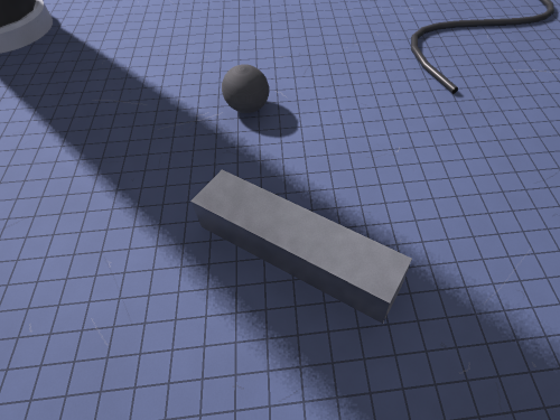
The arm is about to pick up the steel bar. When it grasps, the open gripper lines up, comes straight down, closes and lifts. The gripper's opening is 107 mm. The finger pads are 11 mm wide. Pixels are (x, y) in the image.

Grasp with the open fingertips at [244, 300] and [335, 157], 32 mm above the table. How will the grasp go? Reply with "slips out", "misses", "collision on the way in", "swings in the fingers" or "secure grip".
misses
